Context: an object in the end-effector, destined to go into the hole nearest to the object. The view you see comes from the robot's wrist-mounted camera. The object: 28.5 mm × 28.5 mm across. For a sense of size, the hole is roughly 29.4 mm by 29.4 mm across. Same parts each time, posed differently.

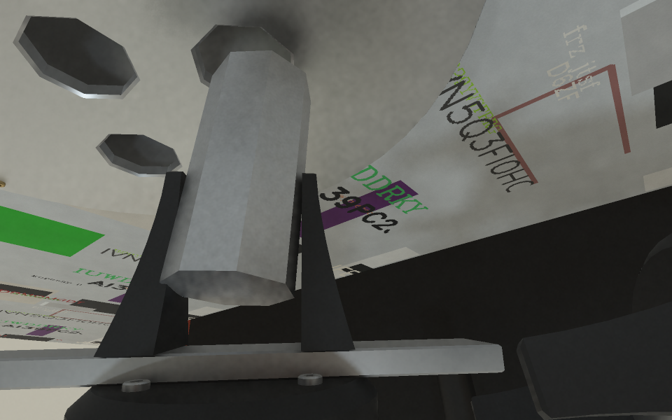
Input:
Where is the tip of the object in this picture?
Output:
(263, 89)
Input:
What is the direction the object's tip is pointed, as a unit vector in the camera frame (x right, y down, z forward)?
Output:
[0.03, -0.88, 0.47]

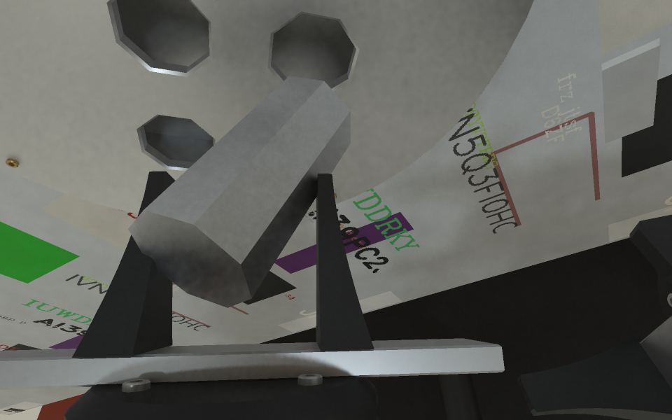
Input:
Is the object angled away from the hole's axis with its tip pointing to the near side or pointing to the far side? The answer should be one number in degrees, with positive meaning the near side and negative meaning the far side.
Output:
-7
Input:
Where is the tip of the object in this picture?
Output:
(310, 120)
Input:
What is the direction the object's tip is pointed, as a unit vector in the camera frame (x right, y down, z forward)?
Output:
[0.36, -0.65, 0.67]

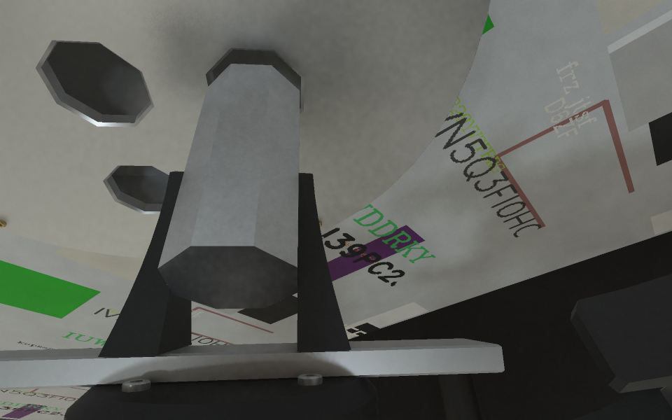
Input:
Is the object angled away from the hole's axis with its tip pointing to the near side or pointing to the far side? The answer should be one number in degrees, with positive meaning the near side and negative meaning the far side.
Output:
0
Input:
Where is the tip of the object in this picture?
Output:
(255, 104)
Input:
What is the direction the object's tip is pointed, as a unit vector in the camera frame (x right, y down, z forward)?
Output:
[-0.05, -0.78, 0.62]

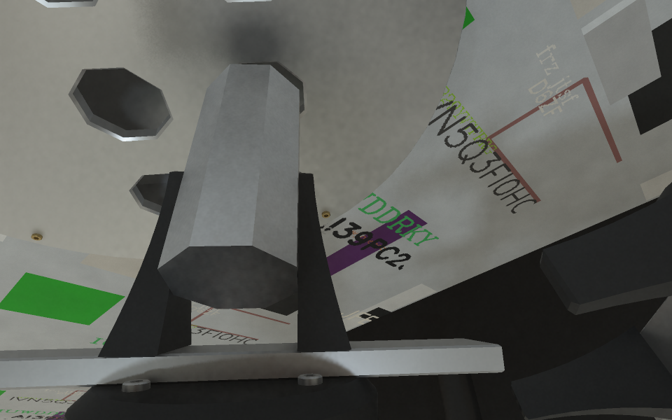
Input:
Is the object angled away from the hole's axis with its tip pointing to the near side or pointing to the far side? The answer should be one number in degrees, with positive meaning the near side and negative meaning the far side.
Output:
0
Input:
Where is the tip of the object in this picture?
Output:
(255, 104)
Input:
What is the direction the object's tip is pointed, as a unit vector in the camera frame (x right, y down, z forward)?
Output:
[-0.05, -0.78, 0.62]

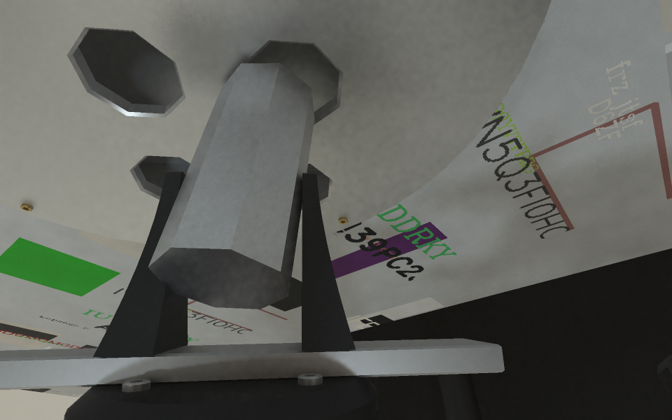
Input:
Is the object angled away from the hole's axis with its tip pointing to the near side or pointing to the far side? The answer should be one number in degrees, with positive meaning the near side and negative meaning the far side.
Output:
-1
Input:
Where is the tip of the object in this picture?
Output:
(269, 103)
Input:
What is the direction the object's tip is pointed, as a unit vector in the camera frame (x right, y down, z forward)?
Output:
[0.06, -0.79, 0.61]

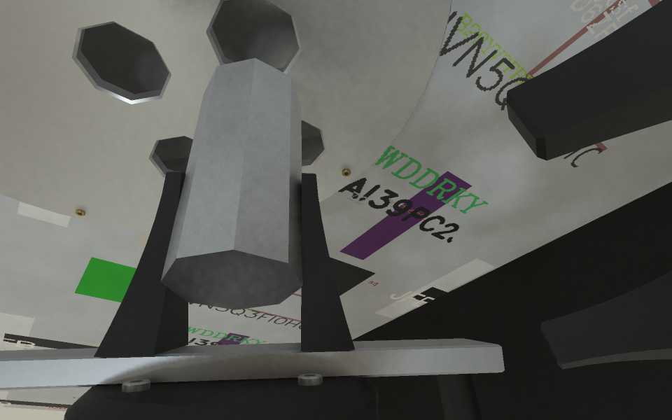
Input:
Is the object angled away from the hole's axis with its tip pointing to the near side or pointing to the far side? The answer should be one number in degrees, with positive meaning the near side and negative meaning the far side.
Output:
+2
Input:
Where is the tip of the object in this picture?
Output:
(253, 100)
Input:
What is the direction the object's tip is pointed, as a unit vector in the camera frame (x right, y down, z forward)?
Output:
[-0.06, -0.81, 0.58]

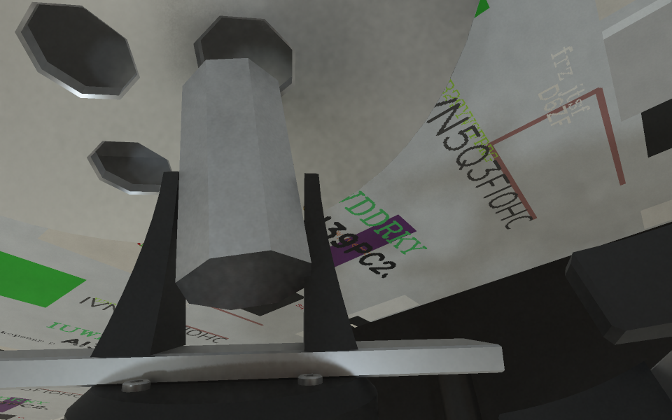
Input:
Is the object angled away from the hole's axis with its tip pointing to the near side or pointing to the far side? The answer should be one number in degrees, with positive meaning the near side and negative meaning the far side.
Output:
+1
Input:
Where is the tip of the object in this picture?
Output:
(234, 98)
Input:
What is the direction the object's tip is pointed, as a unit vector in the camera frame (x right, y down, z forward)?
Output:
[-0.20, -0.82, 0.54]

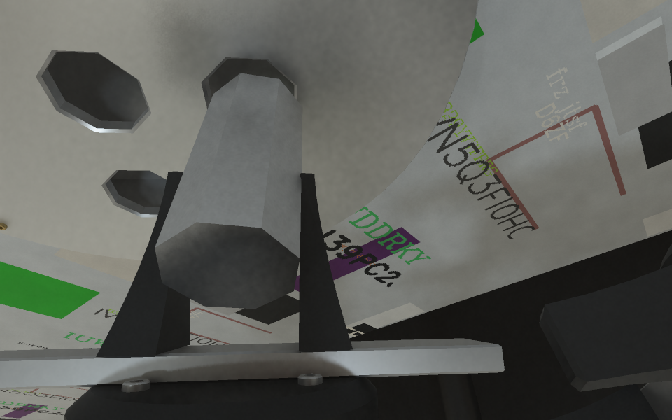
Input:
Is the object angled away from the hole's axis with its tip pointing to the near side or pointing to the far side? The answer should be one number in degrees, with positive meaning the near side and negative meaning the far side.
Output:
-7
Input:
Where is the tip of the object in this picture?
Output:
(258, 116)
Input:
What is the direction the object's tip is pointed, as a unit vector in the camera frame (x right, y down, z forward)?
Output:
[-0.05, -0.69, 0.72]
